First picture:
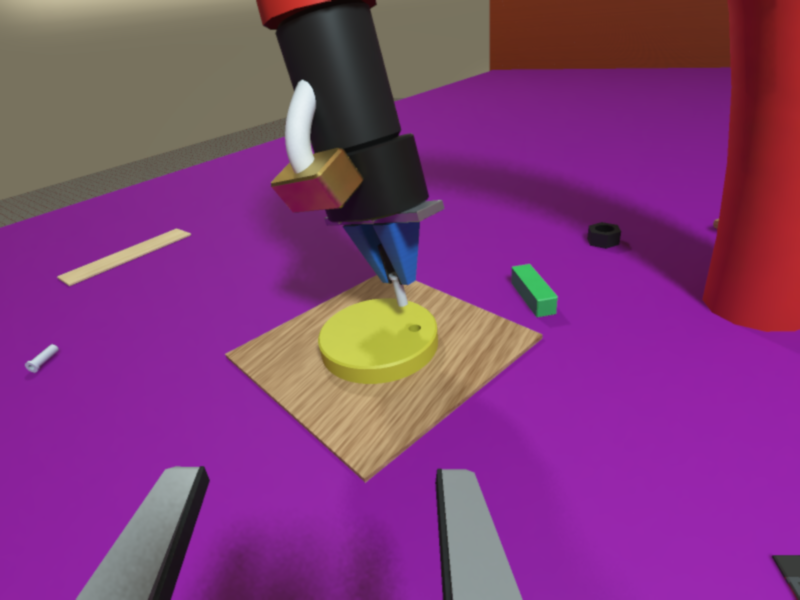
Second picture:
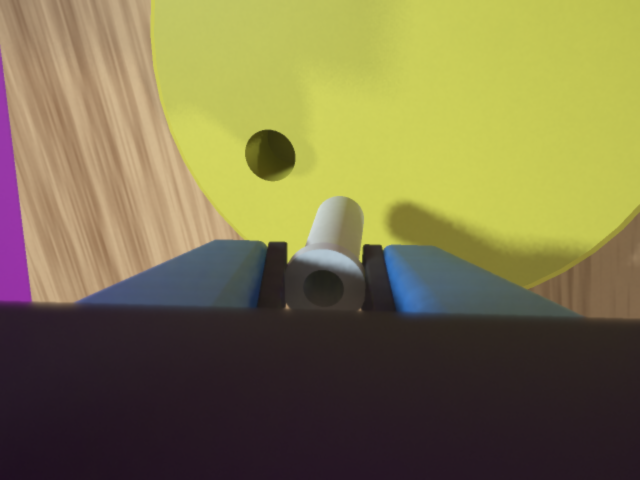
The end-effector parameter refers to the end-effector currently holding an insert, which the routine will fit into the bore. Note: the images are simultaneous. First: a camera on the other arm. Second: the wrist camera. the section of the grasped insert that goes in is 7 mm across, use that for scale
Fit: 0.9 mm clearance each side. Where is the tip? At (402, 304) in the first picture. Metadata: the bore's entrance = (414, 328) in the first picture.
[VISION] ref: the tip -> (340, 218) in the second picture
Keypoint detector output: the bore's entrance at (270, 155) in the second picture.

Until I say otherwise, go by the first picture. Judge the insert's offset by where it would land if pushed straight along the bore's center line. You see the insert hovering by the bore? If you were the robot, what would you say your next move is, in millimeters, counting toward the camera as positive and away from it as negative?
+14.0 mm

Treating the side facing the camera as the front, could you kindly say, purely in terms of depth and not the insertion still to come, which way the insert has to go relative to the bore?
Toward the front

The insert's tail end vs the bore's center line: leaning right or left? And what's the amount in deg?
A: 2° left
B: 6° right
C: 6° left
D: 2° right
C

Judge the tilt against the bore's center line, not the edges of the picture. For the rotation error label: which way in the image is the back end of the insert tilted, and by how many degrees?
Left, 6°

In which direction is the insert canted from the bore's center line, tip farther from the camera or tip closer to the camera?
Closer

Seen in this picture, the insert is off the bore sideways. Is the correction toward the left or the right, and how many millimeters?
Toward the right, 6.4 mm

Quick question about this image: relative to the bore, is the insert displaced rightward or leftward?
It's displaced leftward.

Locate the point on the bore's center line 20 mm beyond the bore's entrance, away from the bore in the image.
(412, 303)

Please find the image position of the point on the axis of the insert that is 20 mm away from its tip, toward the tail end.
(396, 278)

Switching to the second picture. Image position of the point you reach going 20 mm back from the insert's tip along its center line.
(326, 275)

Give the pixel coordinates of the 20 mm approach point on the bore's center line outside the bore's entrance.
(223, 193)

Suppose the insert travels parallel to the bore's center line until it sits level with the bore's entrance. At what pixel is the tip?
(355, 194)

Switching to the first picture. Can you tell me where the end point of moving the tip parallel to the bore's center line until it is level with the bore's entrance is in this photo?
(404, 317)
